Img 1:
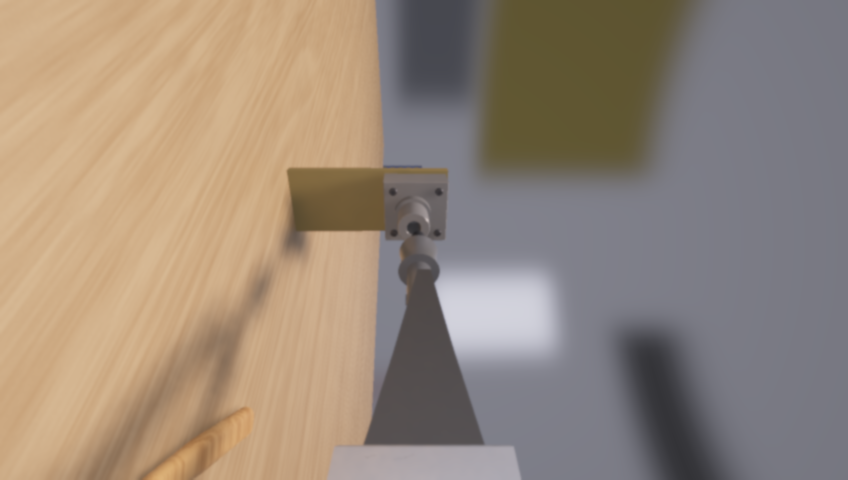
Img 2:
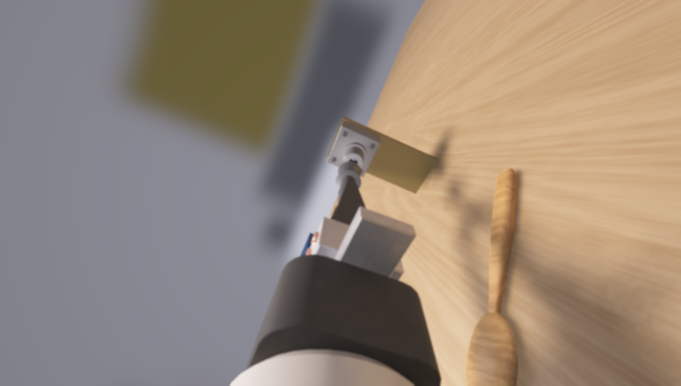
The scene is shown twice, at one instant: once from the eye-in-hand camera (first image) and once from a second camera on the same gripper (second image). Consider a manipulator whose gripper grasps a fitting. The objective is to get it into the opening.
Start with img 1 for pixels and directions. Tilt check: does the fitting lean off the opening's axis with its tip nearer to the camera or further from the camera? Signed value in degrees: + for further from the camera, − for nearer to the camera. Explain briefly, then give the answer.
If it were straight, the fitting would be seen about 26° from end-on
It's seen about 28° from end-on
Its rear end leans 28 - 26 = 2° further from the camera, so its tip points nearer to the camera
Answer: -2
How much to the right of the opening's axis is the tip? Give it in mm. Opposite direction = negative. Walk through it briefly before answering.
Tip at [418, 236], opening at [413, 228]
Gap along the axis ≈ 7.9 mm
Pushed straight in, it lands at [417, 230]
Its miss has a component of 3.4 px to the right
Scale that way ≈ 1.85 px/mm
Offset = 3.4 / 1.85 = 1.8 mm
Answer: 1.8
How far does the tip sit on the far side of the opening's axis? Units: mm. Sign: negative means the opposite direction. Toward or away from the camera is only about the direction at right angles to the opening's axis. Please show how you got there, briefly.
Img 1: tip at [418, 236], opening at [413, 228]
Img 2: tip at [350, 164], opening at [353, 163]
Let g be the gap along the axis, d the offset away from img 1's camera, and s the offset to the right in img 1
s ≈ 1.8 mm
In img 1 it looks 4.5 mm out along the axis: 0.42 g + 0.91 d - 0.01 s = 4.5
In img 2 it looks 1.6 mm out along the axis: 0.39 g - 0.91 d - 0.13 s = 1.6
Solving: g = 7.8 mm, d = 1.3 mm
Answer: 1.3
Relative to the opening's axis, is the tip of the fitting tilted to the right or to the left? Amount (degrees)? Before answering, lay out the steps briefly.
Tip at [418, 236]
20 mm back along its center line: [418, 256]
If it were straight, that would be at [419, 255]
The difference has a component of 1.3 px to the left
At about 2.13 px/mm, that's 1.3 / 2.13 = 0.6 mm
Its rear end leans asin(0.6 / 20) = 2° that way, so its tip points to the right
Answer: Right, 2 degrees
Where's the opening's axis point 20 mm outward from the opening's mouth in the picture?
[415, 245]
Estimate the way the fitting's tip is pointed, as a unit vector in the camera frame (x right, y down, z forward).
[-0.03, -0.47, 0.88]
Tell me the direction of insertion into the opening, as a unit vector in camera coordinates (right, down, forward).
[-0.06, -0.45, 0.89]
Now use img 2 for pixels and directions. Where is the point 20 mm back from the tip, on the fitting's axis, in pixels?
[349, 174]
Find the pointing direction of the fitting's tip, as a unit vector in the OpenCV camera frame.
[0.08, -0.47, 0.88]
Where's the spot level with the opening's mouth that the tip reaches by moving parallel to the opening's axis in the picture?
[351, 160]
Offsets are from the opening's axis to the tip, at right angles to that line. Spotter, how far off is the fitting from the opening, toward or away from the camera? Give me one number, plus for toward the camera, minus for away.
+1.5 mm
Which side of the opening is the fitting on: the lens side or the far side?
the lens side
